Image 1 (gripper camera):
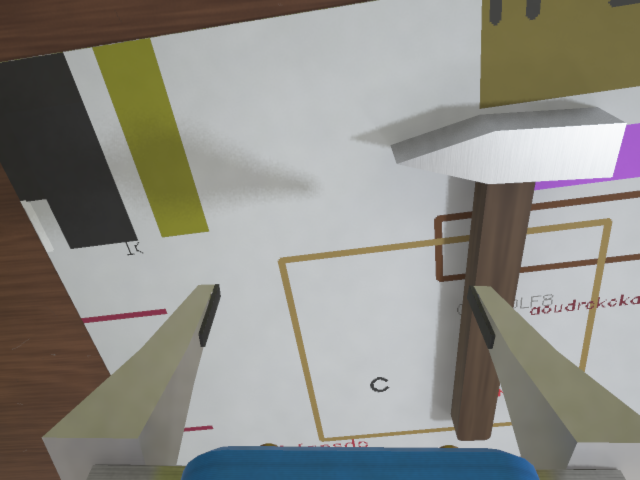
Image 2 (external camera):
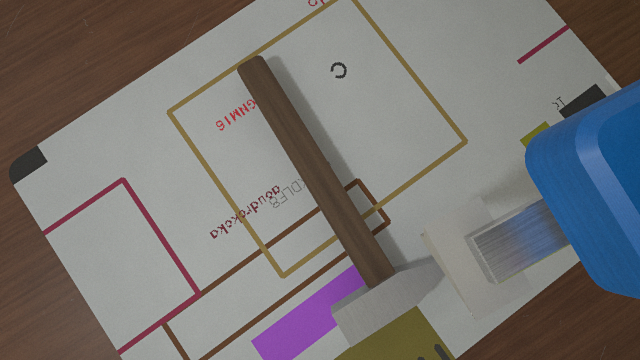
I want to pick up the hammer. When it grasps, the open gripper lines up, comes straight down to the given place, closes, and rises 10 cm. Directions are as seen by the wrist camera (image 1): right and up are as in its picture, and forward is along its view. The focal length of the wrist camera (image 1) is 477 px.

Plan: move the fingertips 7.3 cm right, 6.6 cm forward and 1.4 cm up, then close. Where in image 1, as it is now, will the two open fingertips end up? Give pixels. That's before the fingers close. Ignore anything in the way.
(398, 247) and (575, 248)

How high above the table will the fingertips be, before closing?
0.6 cm

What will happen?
It's held firmly, and lifts cleanly.

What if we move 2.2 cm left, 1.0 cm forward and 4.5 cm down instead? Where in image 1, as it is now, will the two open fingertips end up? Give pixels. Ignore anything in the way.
(167, 409) and (400, 411)
